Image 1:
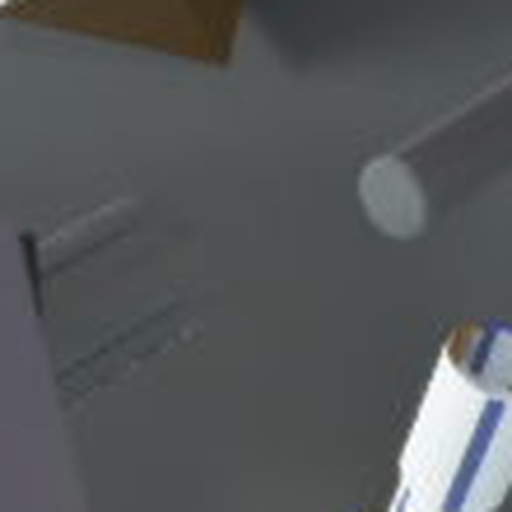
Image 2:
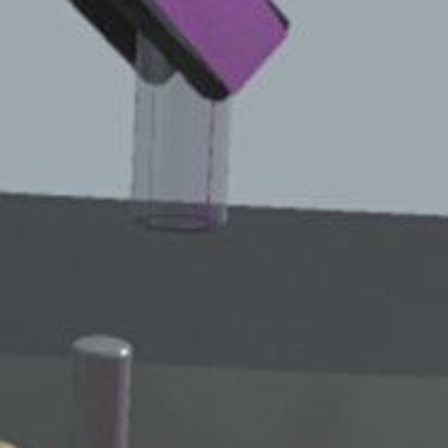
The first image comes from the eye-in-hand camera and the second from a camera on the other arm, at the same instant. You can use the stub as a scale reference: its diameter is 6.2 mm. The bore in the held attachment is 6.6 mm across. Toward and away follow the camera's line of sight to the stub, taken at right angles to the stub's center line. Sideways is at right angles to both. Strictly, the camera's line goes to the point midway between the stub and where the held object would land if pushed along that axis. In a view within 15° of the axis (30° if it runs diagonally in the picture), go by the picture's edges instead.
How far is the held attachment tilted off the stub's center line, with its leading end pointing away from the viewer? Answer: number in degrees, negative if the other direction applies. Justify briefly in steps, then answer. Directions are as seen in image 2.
Leading end at (177,222)
10 mm back along its center line: (182,133)
If it were straight, that would be at (182,133)
The difference has a component of 0.1 px away from the viewer
At about 1.27 px/mm, that's 0.1 / 1.27 = 0.1 mm
Its rear end leans asin(0.1 / 10) = 1° that way, so its leading end points toward the viewer
Final answer: -1
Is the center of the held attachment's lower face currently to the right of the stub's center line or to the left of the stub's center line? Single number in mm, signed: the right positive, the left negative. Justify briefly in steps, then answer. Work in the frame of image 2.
Leading end at (177,222), stub at (101,344)
Gap along the axis ≈ 11.0 mm
Pushed straight on, it lands at (172,317)
Its miss has a component of 69.2 px to the right
Scale that way ≈ 9.24 px/mm
Offset = 69.2 / 9.24 = 7.5 mm
Final answer: 7.5
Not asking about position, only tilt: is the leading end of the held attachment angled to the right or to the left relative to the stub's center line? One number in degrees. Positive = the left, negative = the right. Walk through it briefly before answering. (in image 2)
Leading end at (177,222)
10 mm back along its center line: (182,133)
If it were straight, that would be at (182,133)
The difference has a component of 0.4 px to the left
At about 9.14 px/mm, that's 0.4 / 9.14 = 0.0 mm
Its rear end leans asin(0.0 / 10) = 0° that way
Final answer: 0
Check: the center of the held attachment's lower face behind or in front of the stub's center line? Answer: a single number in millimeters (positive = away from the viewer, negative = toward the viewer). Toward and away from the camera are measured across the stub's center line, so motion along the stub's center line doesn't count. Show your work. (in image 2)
Image 2: leading end at (177,222), stub at (101,344)
Image 1: leading end at (158,263), stub at (392,200)
Let g be the gap along the axis, d the offset away from image 2's camera, and s the offset to the right in image 2
s ≈ 7.5 mm
In image 2 it looks 13.7 mm out along the axis: 0.95 g + 0.31 d - 0.01 s = 13.7
In image 1 it looks 16.4 mm out along the axis: 0.68 g + 0.72 d + 0.14 s = 16.4
Solving: g = 10.9 mm, d = 11.0 mm
Final answer: 11.0
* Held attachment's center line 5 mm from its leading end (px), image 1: (110,291)
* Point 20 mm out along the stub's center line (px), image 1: (210,316)
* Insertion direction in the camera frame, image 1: [0.74, -0.34, 0.57]
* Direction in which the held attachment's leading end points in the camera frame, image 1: [0.74, -0.35, 0.57]
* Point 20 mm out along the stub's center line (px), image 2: (109,154)
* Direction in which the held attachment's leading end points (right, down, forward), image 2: [-0.03, 0.99, 0.14]
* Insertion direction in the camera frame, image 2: [-0.04, 0.99, 0.16]
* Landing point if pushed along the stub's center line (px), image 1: (254,206)
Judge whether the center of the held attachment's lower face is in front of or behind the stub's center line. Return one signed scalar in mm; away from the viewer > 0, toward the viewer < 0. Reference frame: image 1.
12.3
